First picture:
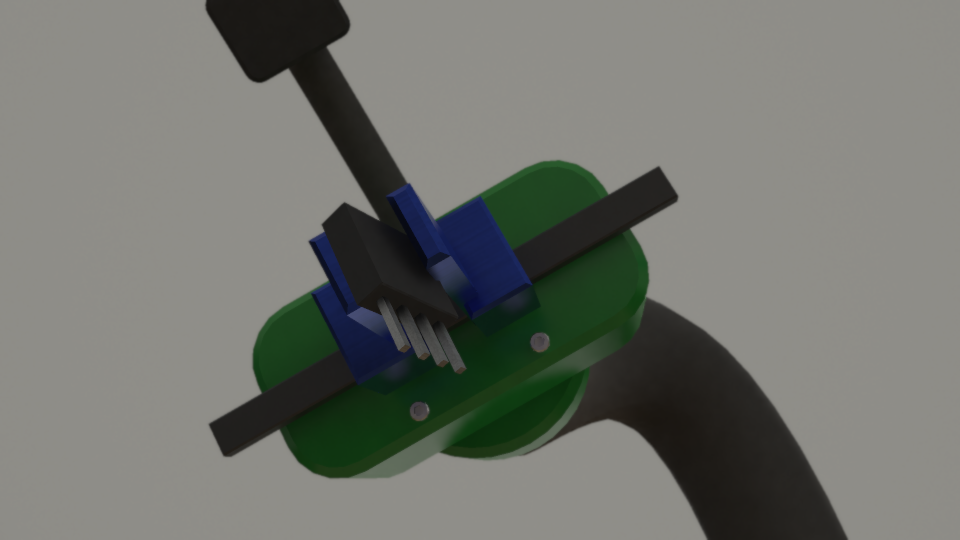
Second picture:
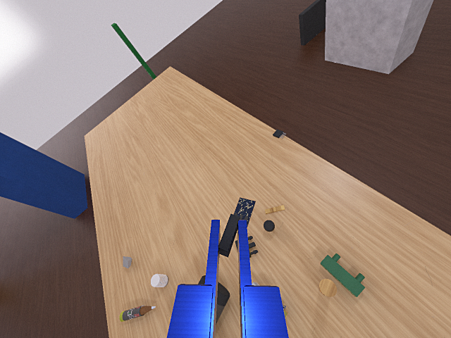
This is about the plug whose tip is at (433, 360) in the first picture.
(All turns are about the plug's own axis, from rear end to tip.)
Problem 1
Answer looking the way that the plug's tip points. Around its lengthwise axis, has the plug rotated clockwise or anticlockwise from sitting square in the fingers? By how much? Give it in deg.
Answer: 20 degrees clockwise
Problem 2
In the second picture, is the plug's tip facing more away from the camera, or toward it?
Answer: Away
